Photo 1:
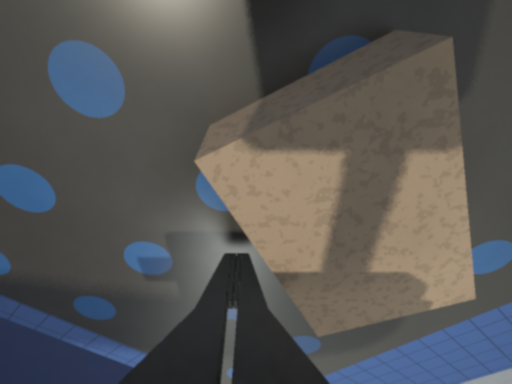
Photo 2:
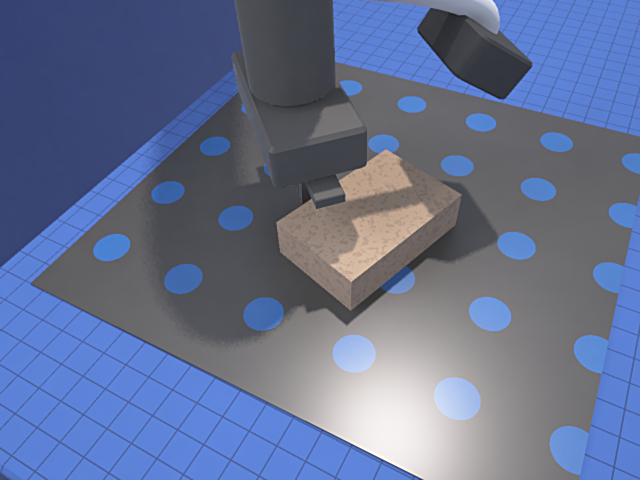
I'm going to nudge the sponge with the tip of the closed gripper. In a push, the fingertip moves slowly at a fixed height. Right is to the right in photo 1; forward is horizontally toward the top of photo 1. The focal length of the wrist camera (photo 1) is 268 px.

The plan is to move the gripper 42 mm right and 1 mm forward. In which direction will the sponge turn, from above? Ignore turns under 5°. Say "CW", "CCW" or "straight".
CCW
